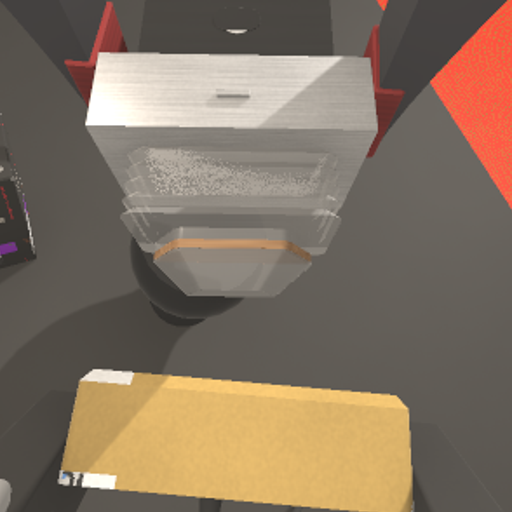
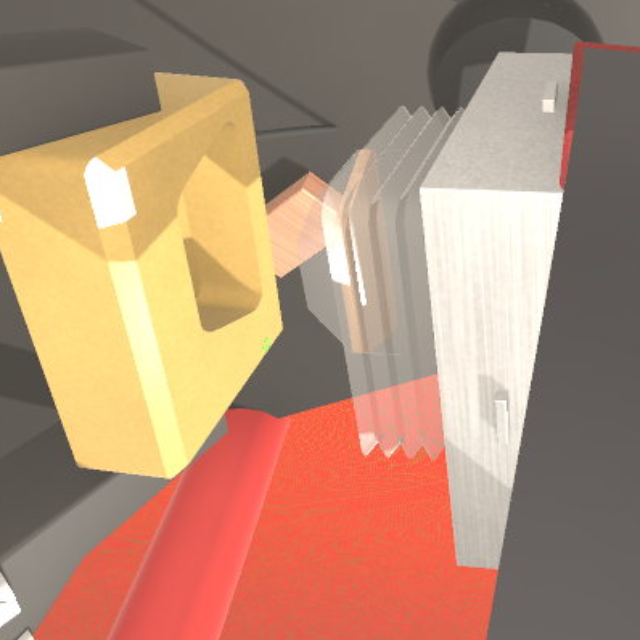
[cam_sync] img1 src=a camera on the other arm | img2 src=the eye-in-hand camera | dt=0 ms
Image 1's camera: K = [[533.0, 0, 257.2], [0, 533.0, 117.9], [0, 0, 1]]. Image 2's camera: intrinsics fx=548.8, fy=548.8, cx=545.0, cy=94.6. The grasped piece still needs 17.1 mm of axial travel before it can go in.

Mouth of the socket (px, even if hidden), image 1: [222, 383]
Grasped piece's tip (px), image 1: [230, 293]
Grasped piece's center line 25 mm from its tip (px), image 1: [234, 183]
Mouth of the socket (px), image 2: [222, 241]
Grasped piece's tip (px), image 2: [312, 264]
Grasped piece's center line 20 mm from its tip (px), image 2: [434, 270]
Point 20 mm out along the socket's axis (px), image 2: [338, 253]
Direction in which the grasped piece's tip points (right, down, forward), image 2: [-1.00, -0.02, 0.08]
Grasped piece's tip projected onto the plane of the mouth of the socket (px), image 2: [210, 253]
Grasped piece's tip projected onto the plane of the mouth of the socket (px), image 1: [222, 382]
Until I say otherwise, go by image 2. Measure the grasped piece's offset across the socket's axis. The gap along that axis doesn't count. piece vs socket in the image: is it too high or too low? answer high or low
low
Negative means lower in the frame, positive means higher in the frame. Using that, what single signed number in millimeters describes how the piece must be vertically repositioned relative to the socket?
+2.1 mm
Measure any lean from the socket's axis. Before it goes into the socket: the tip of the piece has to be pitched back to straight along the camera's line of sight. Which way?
Toward the lens
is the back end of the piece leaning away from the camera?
no
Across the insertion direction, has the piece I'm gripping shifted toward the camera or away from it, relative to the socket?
It has shifted toward the camera.
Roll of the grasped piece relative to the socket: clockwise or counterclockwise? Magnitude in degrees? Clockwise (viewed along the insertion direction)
0 degrees
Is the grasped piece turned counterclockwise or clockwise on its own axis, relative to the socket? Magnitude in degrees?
0 degrees
